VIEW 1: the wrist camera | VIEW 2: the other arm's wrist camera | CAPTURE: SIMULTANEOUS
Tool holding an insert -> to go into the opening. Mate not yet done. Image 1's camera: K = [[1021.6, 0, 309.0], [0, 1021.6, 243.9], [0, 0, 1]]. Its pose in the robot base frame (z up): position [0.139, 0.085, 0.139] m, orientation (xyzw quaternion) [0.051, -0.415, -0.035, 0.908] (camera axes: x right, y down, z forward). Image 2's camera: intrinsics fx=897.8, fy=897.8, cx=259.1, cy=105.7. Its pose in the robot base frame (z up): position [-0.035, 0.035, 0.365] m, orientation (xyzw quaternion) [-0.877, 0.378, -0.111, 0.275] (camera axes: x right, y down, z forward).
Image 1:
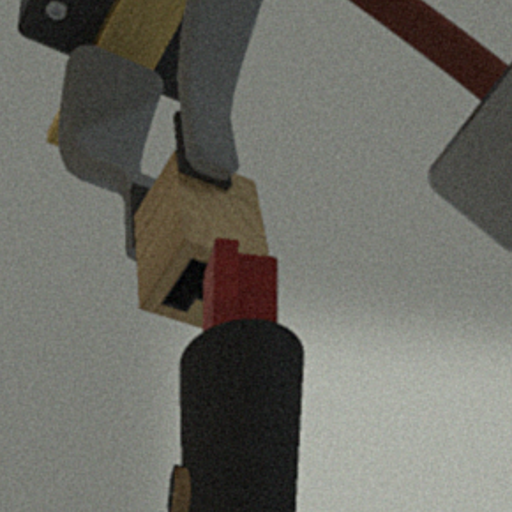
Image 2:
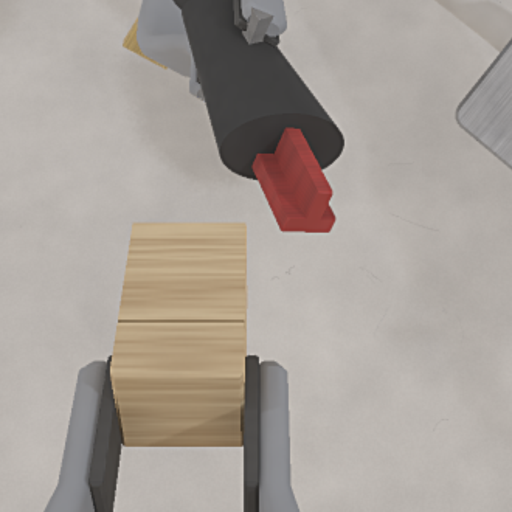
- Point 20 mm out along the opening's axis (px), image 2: (199, 171)
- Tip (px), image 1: (242, 258)
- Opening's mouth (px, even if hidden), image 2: (192, 259)
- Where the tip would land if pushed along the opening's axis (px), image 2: (321, 285)
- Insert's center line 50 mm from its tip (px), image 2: (232, 46)
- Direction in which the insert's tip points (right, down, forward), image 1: [-0.02, -0.83, 0.55]
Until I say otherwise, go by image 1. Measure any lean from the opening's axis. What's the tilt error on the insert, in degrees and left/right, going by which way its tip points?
8° right
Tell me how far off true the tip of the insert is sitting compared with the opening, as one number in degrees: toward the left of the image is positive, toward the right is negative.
-8°
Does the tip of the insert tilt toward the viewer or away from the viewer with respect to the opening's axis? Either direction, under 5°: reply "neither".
Toward
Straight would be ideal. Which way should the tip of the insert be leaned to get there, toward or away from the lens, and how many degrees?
Away from the lens, 16°
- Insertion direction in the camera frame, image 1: [-0.16, -0.63, 0.76]
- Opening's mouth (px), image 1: (205, 291)
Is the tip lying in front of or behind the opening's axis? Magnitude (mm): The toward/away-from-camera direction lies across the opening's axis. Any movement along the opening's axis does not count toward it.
In front, 19.8 mm
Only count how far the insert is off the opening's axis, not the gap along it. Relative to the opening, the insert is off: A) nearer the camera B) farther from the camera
A
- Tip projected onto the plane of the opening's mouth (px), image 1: (231, 192)
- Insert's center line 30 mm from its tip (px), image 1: (239, 455)
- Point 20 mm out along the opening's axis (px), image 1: (216, 378)
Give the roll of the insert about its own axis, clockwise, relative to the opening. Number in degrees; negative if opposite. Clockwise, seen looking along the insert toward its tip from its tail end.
-20
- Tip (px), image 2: (316, 213)
